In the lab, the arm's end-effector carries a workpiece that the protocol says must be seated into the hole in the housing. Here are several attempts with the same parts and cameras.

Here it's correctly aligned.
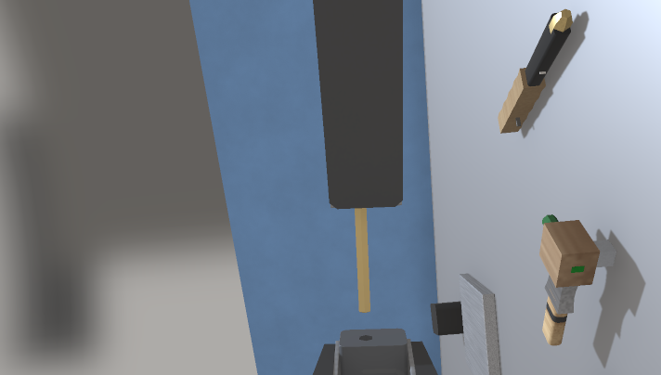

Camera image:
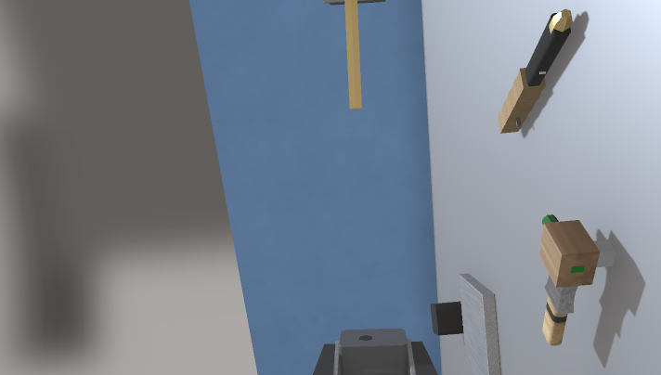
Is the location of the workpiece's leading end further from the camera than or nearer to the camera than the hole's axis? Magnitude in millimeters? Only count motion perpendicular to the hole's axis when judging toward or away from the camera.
0.0 mm
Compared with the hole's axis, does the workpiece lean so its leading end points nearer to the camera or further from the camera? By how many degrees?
0 deg
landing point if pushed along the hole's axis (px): (365, 337)
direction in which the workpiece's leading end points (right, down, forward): [0.05, 0.98, 0.17]

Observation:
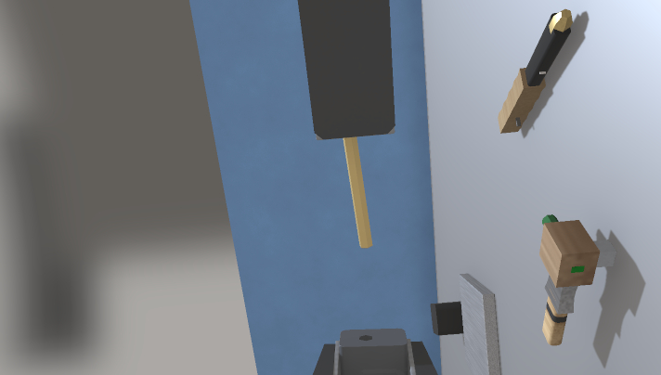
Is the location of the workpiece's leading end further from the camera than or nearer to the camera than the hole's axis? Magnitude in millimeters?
1.0 mm nearer
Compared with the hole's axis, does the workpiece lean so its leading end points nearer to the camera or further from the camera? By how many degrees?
10 deg further
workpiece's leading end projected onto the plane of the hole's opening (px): (370, 339)
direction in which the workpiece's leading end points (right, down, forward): [0.15, 0.93, 0.33]
